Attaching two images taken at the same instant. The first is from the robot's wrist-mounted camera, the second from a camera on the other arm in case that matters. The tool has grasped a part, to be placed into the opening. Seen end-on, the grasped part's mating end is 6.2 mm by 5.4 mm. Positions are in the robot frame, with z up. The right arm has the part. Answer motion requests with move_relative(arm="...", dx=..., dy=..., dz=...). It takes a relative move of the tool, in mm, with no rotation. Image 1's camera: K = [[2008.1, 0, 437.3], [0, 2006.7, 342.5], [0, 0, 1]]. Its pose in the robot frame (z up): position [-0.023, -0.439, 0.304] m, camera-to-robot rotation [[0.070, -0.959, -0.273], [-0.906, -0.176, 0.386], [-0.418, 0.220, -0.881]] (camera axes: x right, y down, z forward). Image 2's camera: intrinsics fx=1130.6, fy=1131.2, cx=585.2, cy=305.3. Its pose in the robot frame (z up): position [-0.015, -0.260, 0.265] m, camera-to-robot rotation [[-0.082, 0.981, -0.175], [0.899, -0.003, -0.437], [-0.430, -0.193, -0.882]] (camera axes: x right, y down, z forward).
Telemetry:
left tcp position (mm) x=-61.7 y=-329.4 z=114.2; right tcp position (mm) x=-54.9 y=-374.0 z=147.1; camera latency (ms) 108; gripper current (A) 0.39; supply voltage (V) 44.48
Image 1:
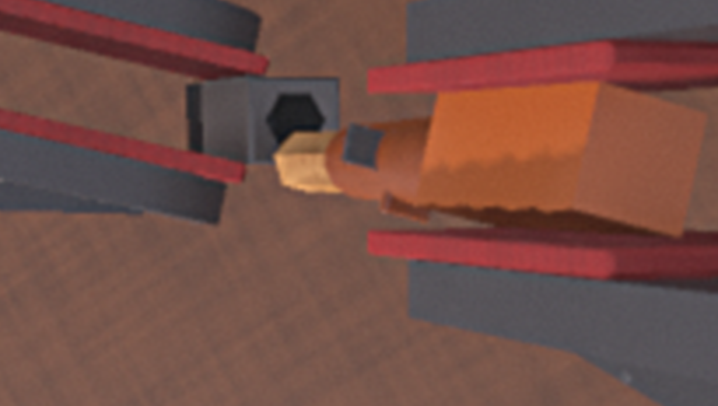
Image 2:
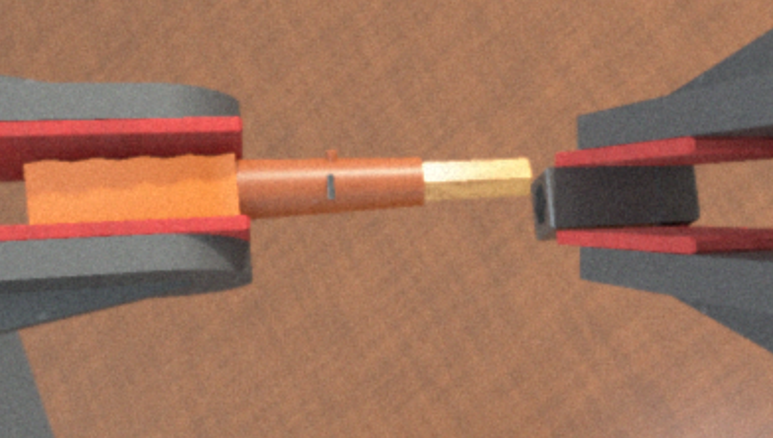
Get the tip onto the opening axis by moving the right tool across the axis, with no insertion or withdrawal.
move_relative(arm="right", dx=4.3, dy=0.6, dz=-0.6)

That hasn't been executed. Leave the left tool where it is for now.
move_relative(arm="left", dx=0.0, dy=0.0, dz=0.0)
